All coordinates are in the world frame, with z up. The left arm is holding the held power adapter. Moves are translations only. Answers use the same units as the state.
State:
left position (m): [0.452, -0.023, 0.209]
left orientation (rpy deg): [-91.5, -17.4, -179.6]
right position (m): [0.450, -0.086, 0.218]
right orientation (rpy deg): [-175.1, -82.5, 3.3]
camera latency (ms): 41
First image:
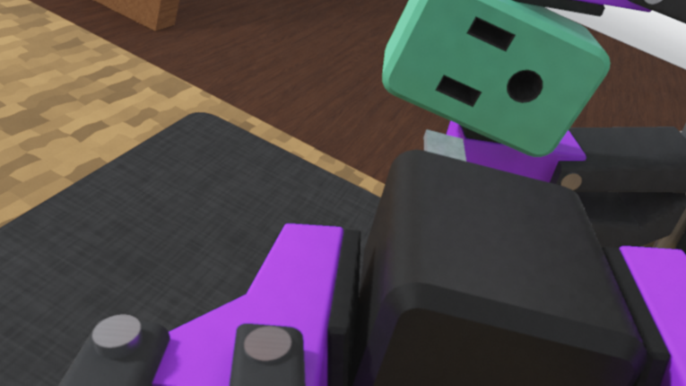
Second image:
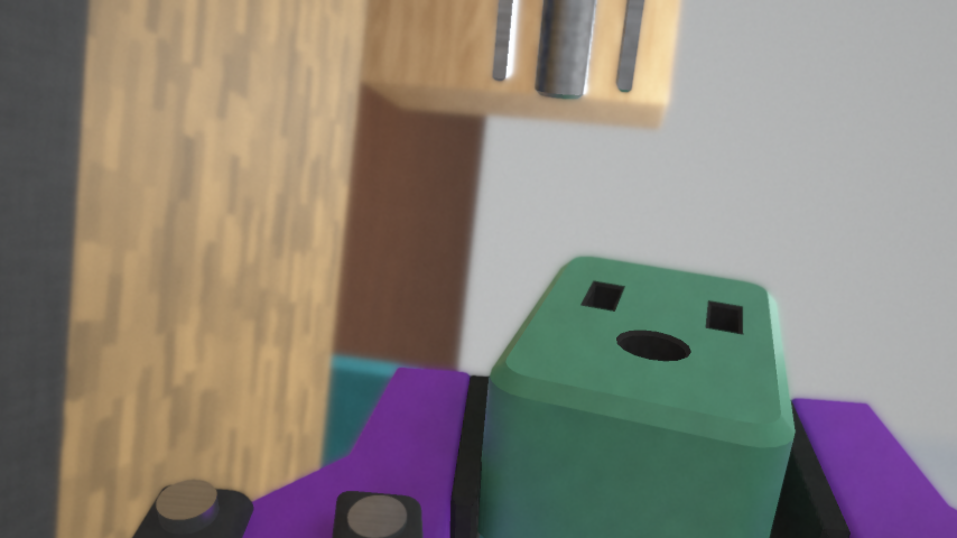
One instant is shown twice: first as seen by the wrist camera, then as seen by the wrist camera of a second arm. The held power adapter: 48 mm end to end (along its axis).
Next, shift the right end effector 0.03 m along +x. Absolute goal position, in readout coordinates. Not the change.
[0.480, -0.086, 0.218]
